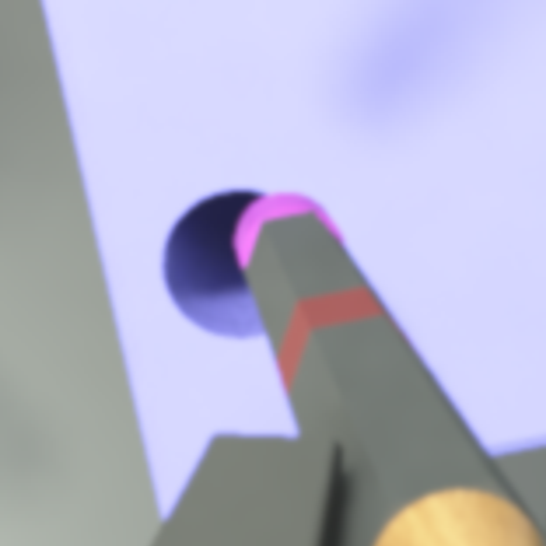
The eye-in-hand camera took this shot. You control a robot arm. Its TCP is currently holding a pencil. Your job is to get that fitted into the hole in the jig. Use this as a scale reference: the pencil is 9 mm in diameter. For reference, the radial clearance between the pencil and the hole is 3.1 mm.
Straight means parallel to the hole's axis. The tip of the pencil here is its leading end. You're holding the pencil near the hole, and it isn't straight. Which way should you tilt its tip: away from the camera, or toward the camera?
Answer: toward
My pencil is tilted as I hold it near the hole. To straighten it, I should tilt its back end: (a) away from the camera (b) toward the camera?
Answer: a
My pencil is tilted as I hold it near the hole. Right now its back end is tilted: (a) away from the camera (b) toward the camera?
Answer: b
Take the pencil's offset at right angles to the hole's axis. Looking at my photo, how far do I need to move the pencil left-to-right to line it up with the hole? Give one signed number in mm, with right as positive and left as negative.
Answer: -4.0 mm
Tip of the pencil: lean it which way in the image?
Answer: Right
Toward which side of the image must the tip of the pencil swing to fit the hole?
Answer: Right
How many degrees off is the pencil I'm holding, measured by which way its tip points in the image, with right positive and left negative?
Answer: -4.0°
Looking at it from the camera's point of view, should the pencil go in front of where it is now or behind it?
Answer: behind
